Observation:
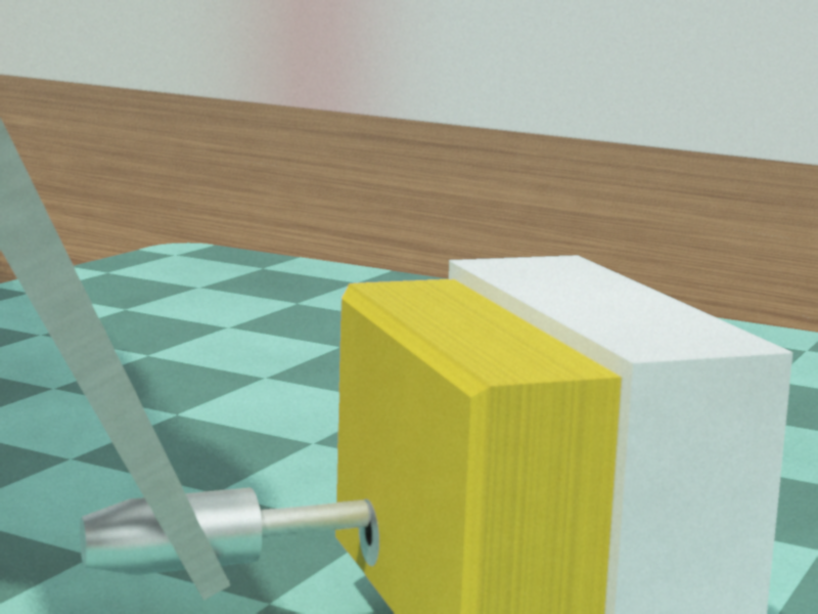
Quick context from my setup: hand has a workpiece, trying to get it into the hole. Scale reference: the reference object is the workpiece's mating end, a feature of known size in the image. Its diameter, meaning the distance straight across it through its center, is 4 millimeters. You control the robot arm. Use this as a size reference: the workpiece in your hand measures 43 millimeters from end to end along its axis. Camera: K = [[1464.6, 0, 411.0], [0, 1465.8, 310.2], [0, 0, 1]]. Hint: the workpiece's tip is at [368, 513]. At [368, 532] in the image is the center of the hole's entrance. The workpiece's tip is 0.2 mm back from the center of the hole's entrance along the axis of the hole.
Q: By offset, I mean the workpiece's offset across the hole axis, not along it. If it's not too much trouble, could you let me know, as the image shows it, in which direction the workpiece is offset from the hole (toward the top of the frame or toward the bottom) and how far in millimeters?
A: Toward the top of the frame, 2.9 mm
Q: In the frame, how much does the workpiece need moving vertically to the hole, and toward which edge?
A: 2.9 mm, toward the bottom edge
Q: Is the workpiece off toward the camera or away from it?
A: toward
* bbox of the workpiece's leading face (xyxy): [365, 503, 371, 522]
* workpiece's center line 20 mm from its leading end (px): [239, 526]
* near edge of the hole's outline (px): [372, 532]
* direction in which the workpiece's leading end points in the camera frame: [0.94, -0.05, 0.34]
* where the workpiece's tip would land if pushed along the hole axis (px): [369, 512]
